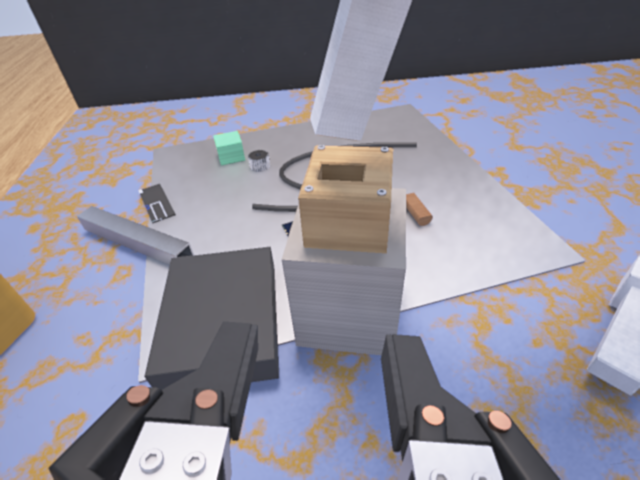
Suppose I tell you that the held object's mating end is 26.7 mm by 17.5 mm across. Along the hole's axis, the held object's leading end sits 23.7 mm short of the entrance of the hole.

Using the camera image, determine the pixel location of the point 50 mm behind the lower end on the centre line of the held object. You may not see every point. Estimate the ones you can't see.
(363, 39)
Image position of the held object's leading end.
(334, 131)
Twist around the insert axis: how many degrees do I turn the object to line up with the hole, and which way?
19°, clockwise
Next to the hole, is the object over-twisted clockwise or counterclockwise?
counterclockwise
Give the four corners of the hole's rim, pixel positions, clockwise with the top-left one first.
(321, 162), (364, 164), (362, 180), (316, 178)
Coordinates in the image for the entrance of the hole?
(341, 171)
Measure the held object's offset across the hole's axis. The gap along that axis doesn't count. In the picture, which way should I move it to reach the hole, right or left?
right
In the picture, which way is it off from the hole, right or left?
left
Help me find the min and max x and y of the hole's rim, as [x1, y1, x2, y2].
[316, 162, 364, 180]
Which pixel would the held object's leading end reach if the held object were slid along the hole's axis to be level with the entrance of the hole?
(335, 167)
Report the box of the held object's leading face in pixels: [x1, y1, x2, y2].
[312, 121, 357, 141]
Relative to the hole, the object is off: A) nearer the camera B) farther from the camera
B
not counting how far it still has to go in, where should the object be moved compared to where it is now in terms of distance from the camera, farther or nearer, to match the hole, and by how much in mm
nearer, 4.8 mm
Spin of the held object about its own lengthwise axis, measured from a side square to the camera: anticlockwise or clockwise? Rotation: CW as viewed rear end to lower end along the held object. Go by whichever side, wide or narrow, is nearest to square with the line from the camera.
anticlockwise
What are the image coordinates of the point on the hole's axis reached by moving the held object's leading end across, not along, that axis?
(340, 135)
